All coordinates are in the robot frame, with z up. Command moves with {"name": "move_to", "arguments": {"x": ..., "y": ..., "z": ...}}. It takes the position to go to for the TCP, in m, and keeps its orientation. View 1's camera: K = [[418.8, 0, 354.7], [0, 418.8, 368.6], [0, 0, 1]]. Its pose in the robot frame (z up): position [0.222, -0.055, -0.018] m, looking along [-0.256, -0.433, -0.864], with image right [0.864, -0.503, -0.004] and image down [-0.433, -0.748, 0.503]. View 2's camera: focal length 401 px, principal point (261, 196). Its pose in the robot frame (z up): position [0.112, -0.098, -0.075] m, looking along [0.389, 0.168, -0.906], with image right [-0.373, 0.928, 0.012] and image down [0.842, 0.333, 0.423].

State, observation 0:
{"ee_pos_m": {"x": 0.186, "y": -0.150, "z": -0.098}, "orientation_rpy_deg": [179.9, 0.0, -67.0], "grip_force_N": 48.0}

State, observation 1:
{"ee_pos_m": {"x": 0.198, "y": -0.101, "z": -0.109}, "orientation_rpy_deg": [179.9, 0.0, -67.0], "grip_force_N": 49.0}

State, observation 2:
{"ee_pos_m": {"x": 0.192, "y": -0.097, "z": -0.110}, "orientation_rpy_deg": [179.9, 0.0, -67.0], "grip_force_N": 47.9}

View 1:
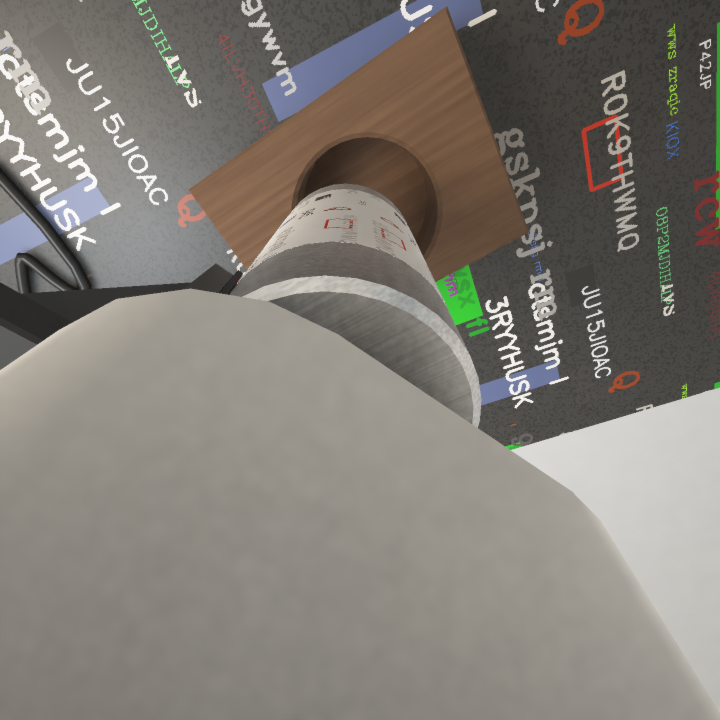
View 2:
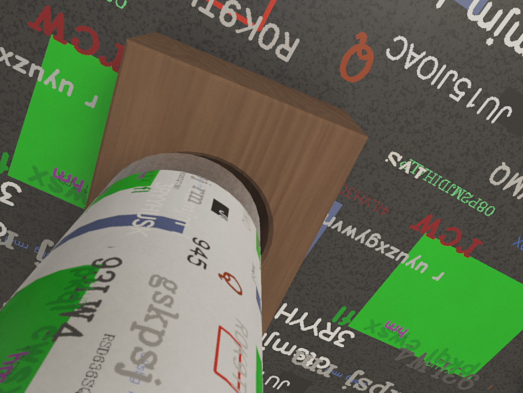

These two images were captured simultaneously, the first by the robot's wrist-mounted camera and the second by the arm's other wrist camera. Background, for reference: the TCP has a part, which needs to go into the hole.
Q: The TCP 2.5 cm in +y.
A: {"name": "move_to", "arguments": {"x": 0.192, "y": -0.072, "z": -0.110}}

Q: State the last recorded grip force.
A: 47.9 N

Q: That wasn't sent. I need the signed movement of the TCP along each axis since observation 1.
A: {"x": -0.006, "y": 0.004, "z": -0.001}

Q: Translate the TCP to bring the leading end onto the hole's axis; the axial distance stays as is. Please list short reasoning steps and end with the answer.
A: Now at {"x": 0.192, "y": -0.097, "z": -0.110}
Move by {"x": 0.014, "y": 0.005, "z": 0.000}
x: 0.192 + 0.014 = 0.206
y: -0.097 + 0.005 = -0.092
z: -0.110 + 0.000 = -0.110
So: {"name": "move_to", "arguments": {"x": 0.206, "y": -0.092, "z": -0.110}}
